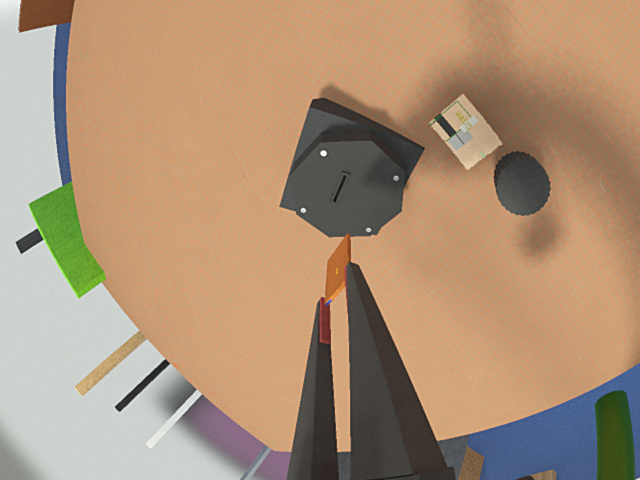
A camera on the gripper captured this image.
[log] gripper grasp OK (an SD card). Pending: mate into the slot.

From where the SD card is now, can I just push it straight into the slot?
No. Turn the SD card 8° counterclockwise, as seen from its tail end. Then guide it straight in.
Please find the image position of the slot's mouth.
(339, 189)
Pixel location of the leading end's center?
(338, 248)
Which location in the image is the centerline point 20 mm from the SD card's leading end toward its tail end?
(337, 274)
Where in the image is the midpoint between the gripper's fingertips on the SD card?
(336, 284)
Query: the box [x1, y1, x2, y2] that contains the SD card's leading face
[327, 233, 350, 261]
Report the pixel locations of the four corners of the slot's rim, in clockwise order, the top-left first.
(343, 174), (347, 176), (335, 202), (332, 201)
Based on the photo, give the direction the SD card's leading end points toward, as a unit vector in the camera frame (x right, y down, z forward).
[0.07, -0.66, 0.75]
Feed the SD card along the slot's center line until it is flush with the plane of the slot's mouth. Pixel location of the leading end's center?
(339, 189)
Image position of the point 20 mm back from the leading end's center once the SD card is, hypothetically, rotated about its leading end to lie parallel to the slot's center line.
(337, 274)
